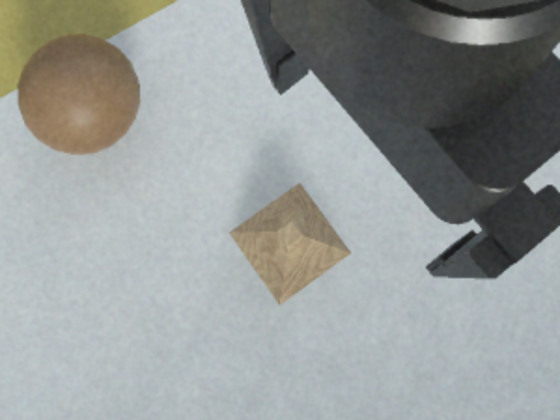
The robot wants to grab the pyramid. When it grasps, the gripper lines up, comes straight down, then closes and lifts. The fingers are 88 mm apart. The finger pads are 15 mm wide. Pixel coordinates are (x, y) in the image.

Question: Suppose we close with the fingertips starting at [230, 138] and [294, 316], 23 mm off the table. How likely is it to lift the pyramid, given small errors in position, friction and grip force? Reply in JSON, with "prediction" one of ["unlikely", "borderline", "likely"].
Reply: {"prediction": "borderline"}
